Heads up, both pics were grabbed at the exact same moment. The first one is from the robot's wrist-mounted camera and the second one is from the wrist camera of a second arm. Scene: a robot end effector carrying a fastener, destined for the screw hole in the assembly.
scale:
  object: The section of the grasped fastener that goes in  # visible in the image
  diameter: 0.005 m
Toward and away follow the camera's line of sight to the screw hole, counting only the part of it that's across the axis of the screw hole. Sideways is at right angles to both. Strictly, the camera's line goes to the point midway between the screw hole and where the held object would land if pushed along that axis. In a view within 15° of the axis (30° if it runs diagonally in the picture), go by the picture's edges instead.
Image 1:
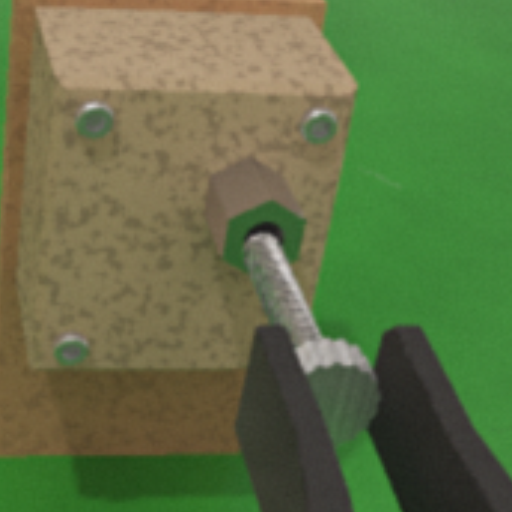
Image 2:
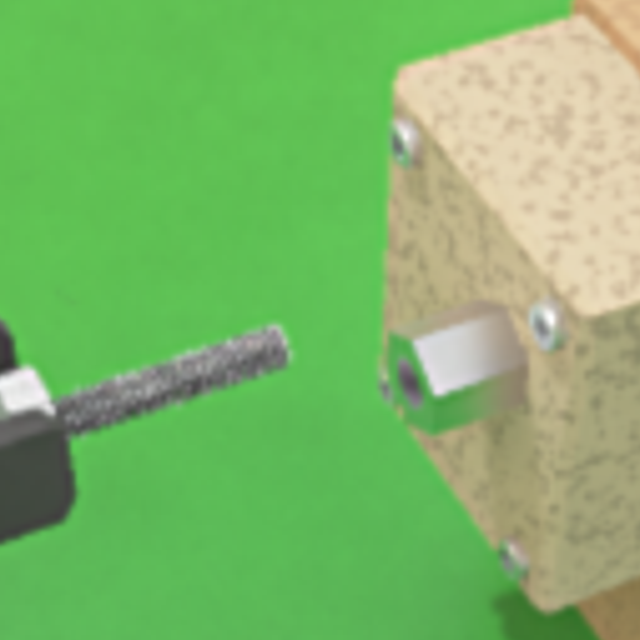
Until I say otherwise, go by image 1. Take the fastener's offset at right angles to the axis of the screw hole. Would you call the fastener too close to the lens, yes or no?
Yes
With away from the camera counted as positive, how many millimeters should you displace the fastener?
8 mm
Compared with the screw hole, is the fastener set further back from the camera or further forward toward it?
Further forward
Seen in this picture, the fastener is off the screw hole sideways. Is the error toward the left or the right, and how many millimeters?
Toward the left, 1 mm
